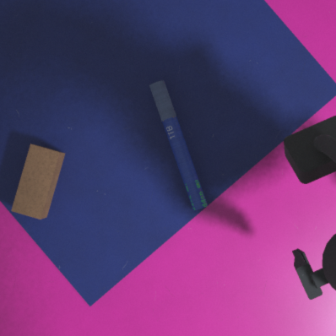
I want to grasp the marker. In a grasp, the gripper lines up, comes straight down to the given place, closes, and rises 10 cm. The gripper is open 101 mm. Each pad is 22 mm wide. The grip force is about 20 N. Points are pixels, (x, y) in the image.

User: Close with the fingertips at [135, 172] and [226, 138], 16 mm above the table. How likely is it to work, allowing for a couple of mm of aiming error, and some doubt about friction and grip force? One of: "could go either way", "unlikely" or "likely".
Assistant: unlikely
